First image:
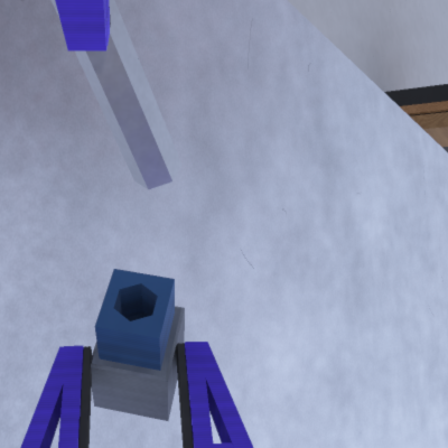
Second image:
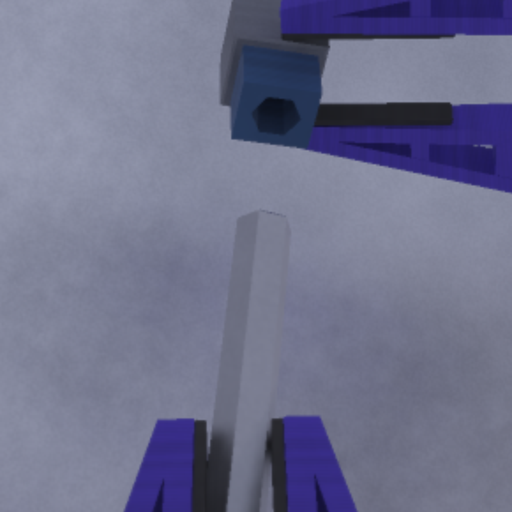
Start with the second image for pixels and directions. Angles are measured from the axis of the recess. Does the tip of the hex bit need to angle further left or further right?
Further left

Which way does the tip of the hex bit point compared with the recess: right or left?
Right

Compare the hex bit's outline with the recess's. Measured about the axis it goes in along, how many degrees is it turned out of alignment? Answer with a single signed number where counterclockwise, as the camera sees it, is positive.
-9 degrees

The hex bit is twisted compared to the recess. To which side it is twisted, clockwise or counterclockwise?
Clockwise

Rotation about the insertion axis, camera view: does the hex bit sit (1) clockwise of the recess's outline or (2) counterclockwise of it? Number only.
1

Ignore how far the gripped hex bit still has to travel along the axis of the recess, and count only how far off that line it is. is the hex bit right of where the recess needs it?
no

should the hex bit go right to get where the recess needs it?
yes

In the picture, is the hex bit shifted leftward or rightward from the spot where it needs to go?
It's shifted leftward.

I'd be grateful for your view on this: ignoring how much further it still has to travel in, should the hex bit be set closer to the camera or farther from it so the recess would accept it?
farther

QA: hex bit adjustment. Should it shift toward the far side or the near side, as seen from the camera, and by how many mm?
Far side, 4 mm

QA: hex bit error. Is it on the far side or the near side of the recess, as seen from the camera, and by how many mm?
Near side, 4 mm

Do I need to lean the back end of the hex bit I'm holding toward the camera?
Yes.

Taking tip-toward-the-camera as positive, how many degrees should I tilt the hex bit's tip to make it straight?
-18 degrees
